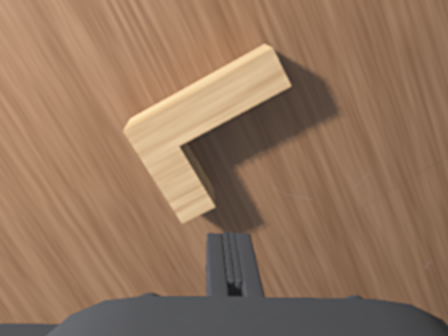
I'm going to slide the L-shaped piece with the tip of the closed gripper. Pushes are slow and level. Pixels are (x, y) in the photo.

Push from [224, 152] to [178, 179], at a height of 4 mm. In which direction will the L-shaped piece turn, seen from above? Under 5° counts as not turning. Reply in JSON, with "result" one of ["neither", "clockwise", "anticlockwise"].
{"result": "clockwise"}
